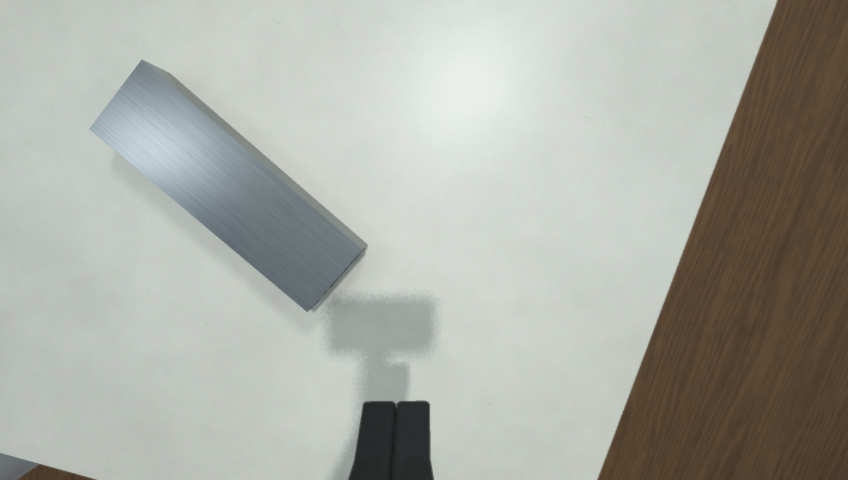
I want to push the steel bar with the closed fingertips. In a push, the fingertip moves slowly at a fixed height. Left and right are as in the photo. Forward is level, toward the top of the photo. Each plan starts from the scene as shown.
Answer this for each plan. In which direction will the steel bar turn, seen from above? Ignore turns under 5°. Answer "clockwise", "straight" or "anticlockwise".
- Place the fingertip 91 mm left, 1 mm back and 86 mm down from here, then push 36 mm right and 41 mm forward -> anticlockwise
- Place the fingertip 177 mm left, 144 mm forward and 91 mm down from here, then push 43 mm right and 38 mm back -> straight
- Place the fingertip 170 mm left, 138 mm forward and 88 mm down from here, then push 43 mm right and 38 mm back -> straight
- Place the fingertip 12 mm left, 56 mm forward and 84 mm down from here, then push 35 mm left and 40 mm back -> clockwise
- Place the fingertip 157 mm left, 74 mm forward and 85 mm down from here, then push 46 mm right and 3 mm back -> clockwise
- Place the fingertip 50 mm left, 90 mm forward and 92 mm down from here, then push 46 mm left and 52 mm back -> clockwise
